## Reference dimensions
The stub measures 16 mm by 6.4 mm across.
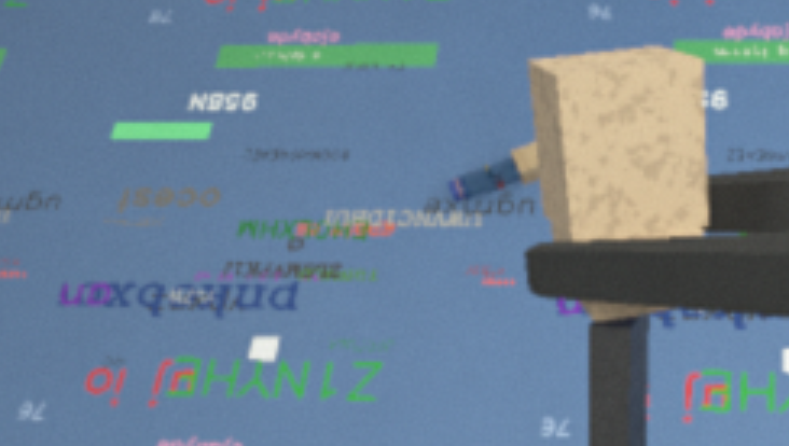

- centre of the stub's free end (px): (620, 314)
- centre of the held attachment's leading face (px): (626, 288)
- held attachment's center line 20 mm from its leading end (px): (617, 154)
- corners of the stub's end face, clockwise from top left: (610, 300), (649, 303), (630, 328), (588, 325)
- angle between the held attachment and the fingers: 90.0°
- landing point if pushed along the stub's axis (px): (626, 316)
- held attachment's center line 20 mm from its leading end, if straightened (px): (629, 152)
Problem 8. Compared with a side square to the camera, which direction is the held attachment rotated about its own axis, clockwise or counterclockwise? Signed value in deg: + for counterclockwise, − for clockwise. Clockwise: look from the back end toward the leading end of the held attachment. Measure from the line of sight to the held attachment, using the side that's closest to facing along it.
14.3
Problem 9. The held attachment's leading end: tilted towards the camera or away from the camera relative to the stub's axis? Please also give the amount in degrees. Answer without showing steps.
4.3° away
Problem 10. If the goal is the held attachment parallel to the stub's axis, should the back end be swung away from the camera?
yes
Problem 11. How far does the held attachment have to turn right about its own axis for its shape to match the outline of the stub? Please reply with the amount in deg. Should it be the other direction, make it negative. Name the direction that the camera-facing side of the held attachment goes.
-26.6
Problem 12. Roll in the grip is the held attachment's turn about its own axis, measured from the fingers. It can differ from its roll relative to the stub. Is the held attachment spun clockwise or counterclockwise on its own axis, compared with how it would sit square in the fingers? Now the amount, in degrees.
26.6° counterclockwise
